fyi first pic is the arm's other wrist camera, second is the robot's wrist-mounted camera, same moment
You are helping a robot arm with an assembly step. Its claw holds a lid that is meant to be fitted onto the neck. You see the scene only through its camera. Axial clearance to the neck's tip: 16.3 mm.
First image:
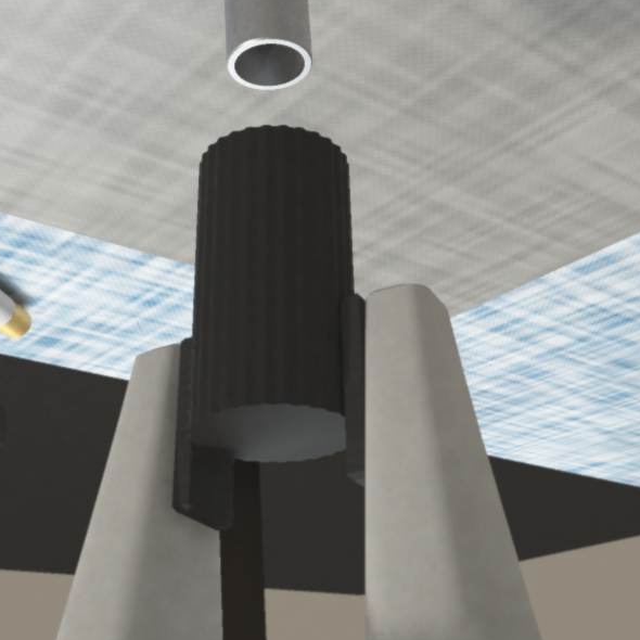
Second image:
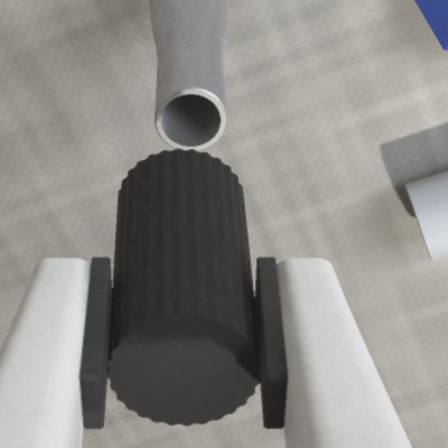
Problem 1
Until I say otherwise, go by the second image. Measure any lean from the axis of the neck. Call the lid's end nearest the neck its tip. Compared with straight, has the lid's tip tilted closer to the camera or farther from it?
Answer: Closer to the camera.

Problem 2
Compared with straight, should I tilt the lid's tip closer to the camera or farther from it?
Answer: Farther from the camera.

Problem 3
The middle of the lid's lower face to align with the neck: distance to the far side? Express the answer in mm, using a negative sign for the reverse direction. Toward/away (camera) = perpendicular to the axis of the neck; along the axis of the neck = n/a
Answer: -2.9

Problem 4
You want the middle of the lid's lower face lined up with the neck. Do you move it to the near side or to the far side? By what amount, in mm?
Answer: near side, 2.9 mm

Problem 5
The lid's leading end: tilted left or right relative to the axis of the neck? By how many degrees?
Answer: left, 1 degree

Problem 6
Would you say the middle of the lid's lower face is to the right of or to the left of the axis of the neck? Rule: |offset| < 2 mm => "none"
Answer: none

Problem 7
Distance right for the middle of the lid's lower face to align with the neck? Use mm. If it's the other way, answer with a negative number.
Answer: +1.4

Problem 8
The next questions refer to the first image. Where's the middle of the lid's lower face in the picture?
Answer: (274, 169)

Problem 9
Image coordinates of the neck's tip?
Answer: (269, 65)

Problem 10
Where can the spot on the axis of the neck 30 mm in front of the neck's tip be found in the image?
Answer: (282, 295)

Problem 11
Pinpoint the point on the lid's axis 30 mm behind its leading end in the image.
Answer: (274, 430)

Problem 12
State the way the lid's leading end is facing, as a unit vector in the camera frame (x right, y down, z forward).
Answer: [-0.01, -0.87, 0.50]

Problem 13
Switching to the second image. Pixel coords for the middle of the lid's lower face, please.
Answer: (180, 200)

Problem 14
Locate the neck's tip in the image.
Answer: (191, 120)

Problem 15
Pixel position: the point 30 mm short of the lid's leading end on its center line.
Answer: (184, 370)

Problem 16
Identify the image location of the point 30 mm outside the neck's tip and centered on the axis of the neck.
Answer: (192, 242)

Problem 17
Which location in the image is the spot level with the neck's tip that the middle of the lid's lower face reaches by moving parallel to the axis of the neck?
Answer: (181, 138)

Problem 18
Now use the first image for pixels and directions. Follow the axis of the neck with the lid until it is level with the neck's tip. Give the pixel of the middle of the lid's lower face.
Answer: (267, 48)

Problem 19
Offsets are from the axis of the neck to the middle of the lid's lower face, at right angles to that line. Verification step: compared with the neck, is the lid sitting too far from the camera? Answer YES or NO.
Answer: NO
